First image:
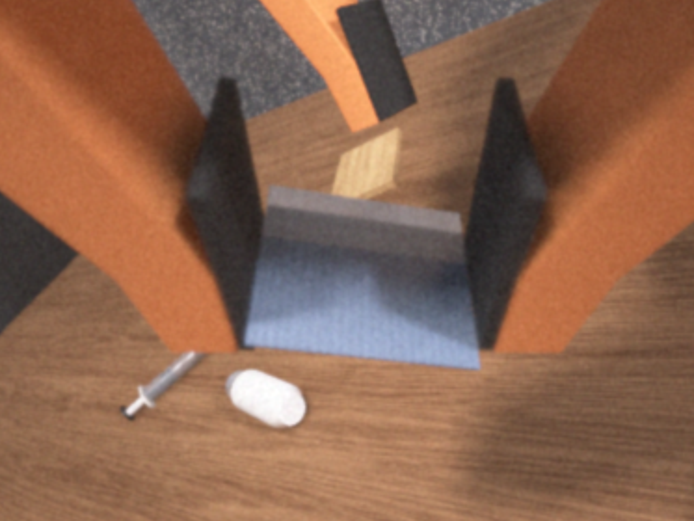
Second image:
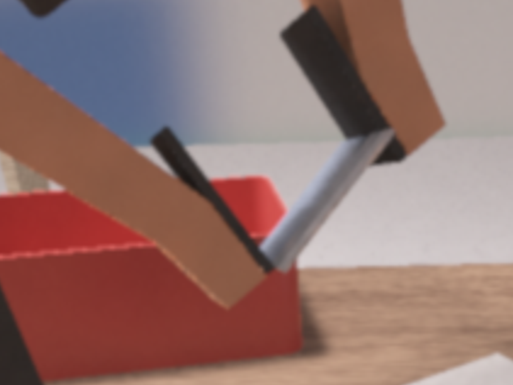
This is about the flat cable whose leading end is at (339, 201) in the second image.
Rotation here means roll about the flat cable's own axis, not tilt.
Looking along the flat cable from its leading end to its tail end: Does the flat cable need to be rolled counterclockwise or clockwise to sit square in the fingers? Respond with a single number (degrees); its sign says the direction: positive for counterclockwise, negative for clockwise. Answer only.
-12
